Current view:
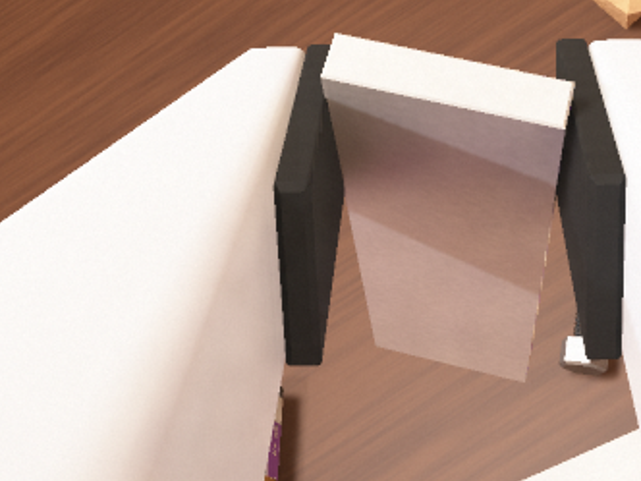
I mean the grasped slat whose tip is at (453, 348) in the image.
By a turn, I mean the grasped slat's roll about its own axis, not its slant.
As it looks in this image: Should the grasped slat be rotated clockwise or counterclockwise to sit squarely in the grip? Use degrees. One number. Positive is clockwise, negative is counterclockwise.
-15
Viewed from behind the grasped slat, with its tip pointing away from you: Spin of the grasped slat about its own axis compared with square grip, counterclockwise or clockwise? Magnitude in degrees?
15 degrees clockwise
